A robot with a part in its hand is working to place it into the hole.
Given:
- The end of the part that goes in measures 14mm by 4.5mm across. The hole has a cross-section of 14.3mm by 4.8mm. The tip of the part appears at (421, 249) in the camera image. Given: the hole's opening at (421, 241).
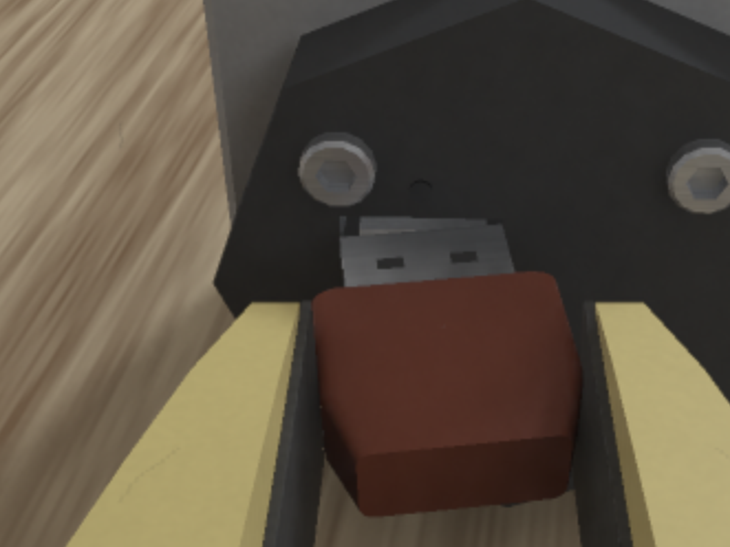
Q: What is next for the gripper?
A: Swing the part's tail end 10° to the left and 5° nearer to the camera, pivoting on its tip. Then push it straight in.
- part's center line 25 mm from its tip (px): (462, 465)
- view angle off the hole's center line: 33°
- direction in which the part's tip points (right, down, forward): [-0.14, -0.67, 0.73]
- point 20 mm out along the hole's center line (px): (407, 386)
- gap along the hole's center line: 1.4 mm
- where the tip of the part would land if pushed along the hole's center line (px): (422, 240)
